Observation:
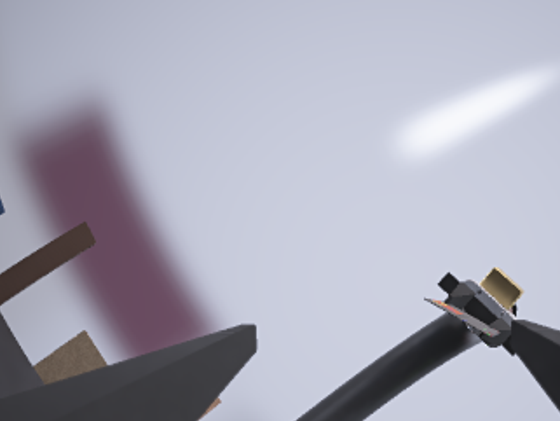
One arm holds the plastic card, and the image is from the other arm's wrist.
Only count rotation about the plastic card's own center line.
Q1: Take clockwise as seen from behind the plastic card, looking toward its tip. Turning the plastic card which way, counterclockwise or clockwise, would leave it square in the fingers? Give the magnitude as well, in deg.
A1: 14° counterclockwise

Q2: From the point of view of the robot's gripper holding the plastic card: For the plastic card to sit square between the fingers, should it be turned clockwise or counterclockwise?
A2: Counterclockwise

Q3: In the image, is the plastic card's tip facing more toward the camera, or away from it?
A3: Toward
